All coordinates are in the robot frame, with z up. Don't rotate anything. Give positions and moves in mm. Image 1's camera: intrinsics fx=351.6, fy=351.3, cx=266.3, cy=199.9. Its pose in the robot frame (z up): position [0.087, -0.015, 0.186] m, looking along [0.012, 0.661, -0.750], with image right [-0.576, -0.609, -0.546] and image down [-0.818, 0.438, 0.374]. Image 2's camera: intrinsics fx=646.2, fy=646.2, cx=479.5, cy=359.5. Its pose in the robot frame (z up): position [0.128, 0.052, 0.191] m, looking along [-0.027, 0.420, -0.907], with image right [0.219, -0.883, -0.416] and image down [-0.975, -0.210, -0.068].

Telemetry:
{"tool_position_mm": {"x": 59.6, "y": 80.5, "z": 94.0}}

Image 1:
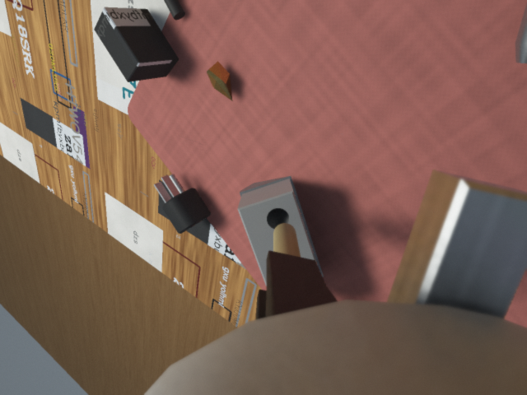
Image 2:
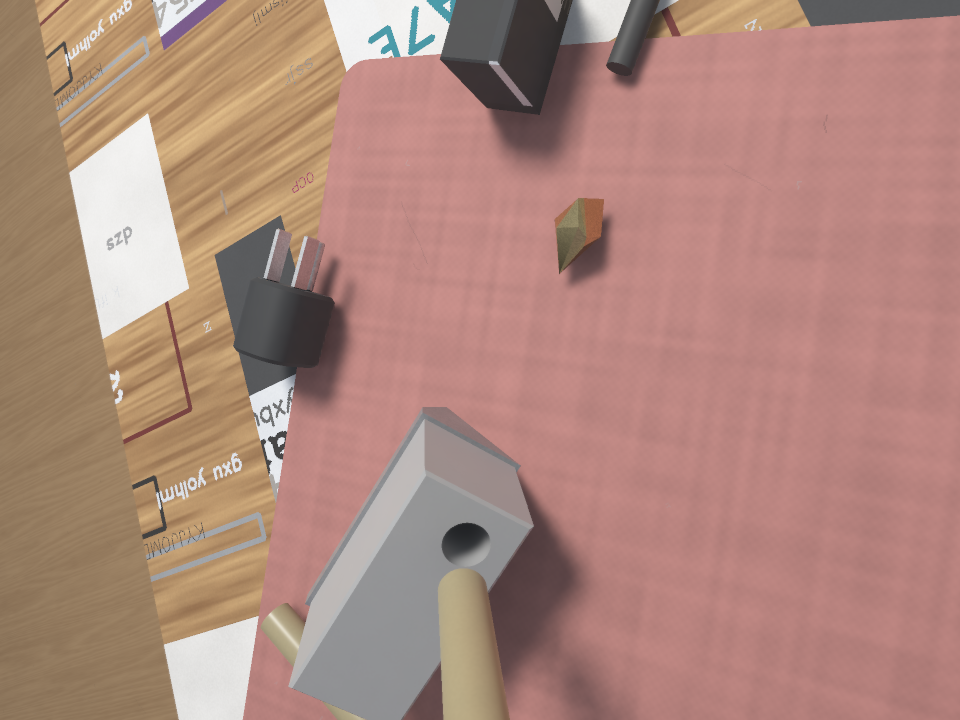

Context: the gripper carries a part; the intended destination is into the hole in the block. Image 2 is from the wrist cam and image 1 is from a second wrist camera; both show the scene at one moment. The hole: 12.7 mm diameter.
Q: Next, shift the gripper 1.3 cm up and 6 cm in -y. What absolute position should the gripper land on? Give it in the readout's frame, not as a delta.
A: {"x": 59.6, "y": 20.5, "z": 107.0}

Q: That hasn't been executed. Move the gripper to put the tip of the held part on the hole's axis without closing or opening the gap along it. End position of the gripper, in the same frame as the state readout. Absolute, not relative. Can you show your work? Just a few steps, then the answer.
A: Now at {"x": 59.6, "y": 80.5, "z": 94.0}
Move by {"x": 5.8, "y": -0.9, "z": 0.9}
x: 59.6 + 5.8 = 65.4
y: 80.5 - 0.9 = 79.6
z: 94.0 + 0.9 = 94.9
Answer: {"x": 65.4, "y": 79.6, "z": 94.9}
